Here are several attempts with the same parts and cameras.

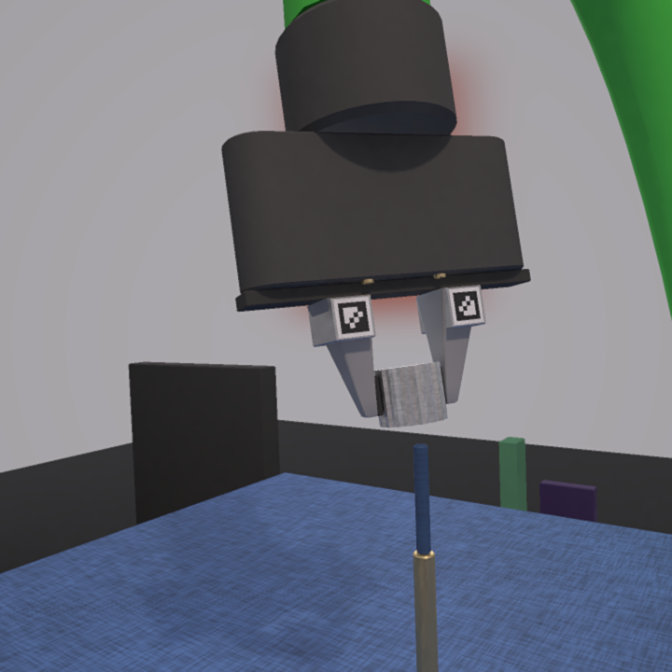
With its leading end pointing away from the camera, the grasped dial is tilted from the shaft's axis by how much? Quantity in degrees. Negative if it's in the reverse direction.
-5
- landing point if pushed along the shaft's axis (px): [414, 444]

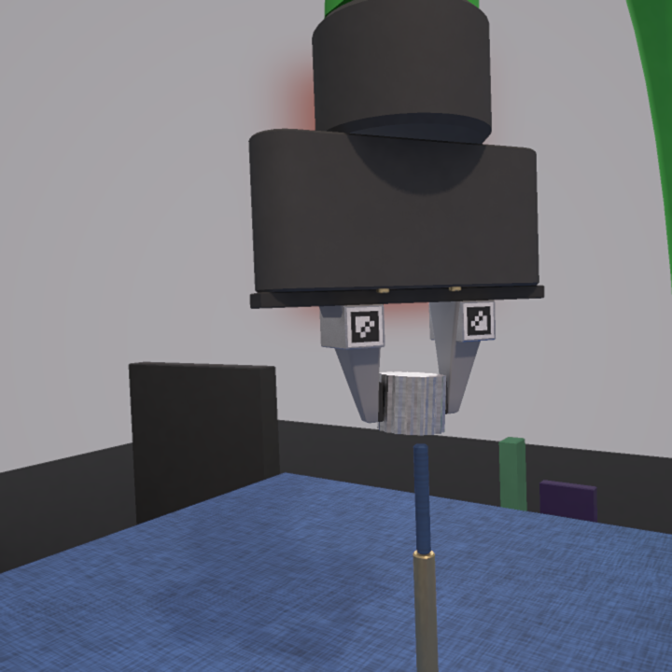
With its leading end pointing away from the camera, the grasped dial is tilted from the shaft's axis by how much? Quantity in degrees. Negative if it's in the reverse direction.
-3
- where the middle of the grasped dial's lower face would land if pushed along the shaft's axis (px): [411, 441]

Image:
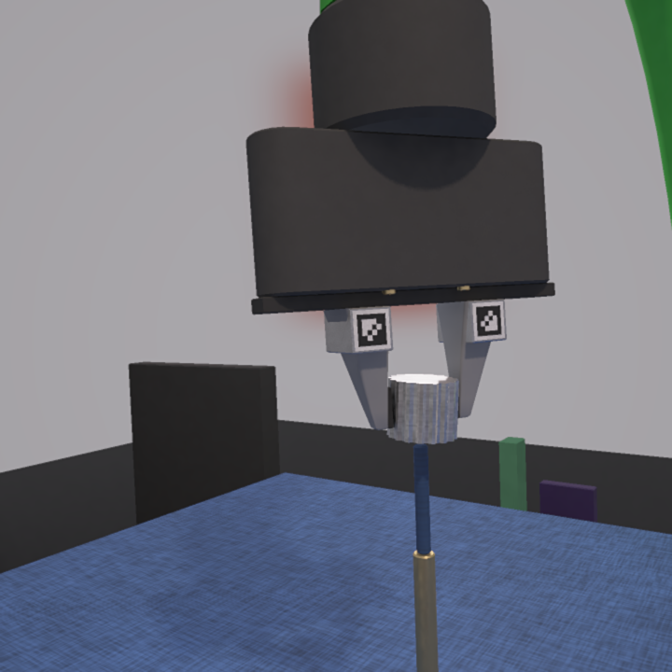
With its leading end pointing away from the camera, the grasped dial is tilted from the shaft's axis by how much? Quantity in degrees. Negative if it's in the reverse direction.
1
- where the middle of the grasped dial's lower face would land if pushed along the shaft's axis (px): [422, 446]
